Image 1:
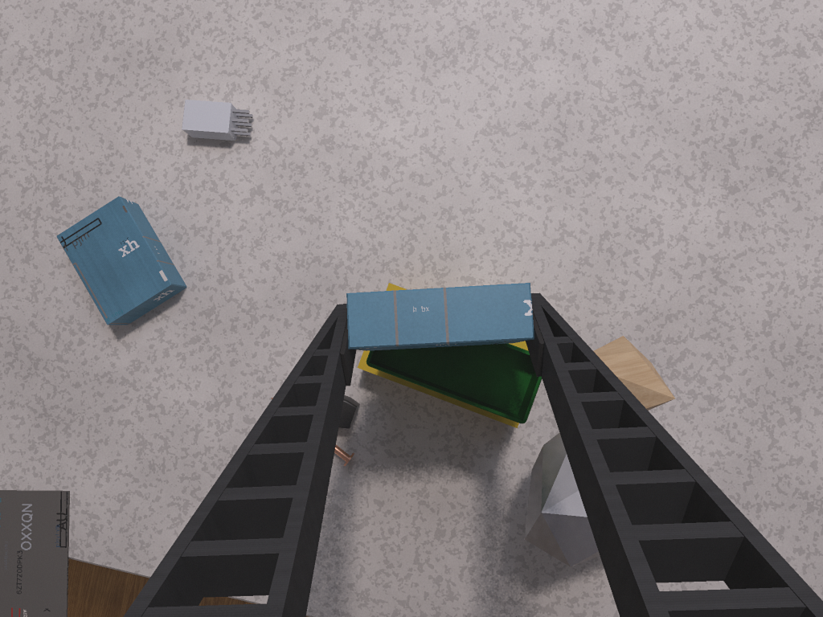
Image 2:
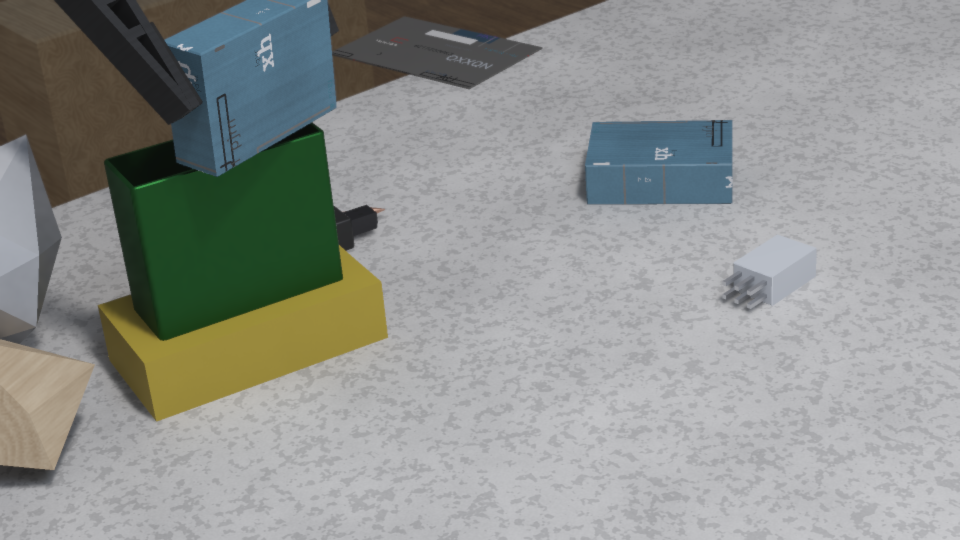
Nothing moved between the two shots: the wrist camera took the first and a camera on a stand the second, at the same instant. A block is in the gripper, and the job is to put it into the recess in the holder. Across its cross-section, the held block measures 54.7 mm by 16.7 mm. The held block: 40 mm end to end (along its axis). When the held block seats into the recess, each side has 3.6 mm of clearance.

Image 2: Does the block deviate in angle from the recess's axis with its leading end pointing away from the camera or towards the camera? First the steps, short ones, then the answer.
Leading end at (259, 135)
30 mm back along its center line: (248, 46)
If it were straight, that would be at (245, 44)
The difference has a component of 1.7 px towards the camera
At about 1.19 px/mm, that's 1.7 / 1.19 = 1.4 mm
Its tail end leans asin(1.4 / 30) = 3° that way, so its leading end points away from the camera
Answer: away
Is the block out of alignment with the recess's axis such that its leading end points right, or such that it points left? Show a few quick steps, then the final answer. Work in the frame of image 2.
Leading end at (259, 135)
30 mm back along its center line: (248, 46)
If it were straight, that would be at (245, 44)
The difference has a component of 3.3 px right
At about 3.35 px/mm, that's 3.3 / 3.35 = 1.0 mm
Its tail end leans asin(1.0 / 30) = 2° that way, so its leading end points left
Answer: left
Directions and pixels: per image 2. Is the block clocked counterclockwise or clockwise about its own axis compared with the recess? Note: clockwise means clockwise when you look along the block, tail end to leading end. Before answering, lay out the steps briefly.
Across its leading end, its midline runs from (197, 170) to (316, 103)
Matched to the recess, that would run from (177, 158) to (336, 113)
So it's rolled about 23° counterclockwise
Answer: counterclockwise
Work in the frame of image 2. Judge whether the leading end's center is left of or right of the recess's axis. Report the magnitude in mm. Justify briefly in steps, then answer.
Leading end at (259, 135), recess at (214, 145)
Gap along the axis ≈ 3.9 mm
Pushed straight in, it lands at (260, 147)
Its miss has a component of 45.6 px right
Scale that way ≈ 3.24 px/mm
Offset = 45.6 / 3.24 = 14.1 mm
Answer: 14.1 mm right
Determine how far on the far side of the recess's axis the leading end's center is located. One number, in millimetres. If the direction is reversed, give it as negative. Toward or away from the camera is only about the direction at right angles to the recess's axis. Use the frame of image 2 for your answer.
-6.5
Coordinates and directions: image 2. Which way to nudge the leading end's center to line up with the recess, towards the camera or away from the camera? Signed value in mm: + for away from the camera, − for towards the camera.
6.5
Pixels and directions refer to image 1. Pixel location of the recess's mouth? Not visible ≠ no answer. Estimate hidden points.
(456, 361)
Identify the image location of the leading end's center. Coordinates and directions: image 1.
(438, 324)
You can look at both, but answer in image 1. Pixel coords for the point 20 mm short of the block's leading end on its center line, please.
(438, 320)
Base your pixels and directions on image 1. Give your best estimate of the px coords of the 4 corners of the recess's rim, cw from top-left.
(390, 304), (544, 360), (523, 420), (369, 362)
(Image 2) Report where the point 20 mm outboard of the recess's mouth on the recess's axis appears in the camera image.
(204, 86)
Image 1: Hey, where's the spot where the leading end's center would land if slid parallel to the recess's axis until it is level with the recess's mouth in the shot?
(438, 324)
